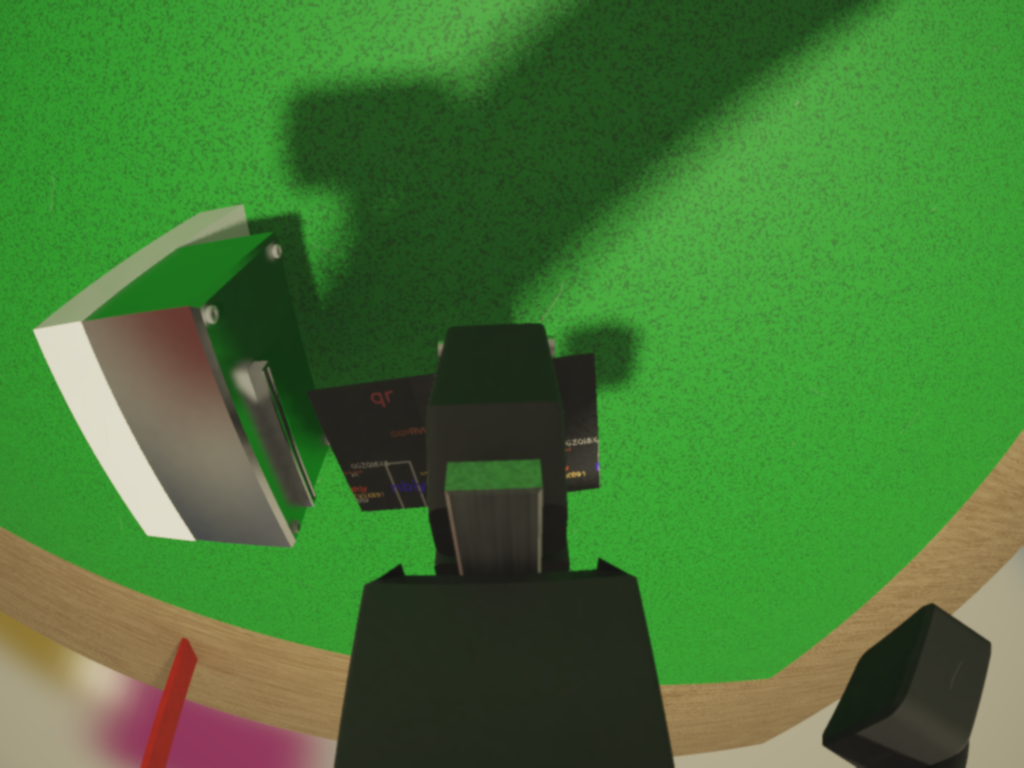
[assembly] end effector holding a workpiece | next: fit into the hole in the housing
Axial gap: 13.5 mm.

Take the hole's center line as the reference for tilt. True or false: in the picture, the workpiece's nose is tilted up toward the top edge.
False
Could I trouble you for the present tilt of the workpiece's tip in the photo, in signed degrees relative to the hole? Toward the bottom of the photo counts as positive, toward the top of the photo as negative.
+5°
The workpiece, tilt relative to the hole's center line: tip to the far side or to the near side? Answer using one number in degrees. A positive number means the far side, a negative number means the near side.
+4
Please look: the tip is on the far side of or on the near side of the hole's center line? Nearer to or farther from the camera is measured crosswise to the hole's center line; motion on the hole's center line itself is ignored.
far side
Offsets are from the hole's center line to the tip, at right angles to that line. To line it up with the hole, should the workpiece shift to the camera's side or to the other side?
the camera's side
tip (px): [335, 457]
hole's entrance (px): [291, 440]
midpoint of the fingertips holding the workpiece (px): [504, 434]
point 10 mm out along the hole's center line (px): [319, 440]
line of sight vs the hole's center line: 65 deg
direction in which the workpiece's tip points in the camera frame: [-0.99, 0.13, 0.06]
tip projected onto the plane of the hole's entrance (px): [299, 457]
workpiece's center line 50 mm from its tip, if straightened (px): [485, 454]
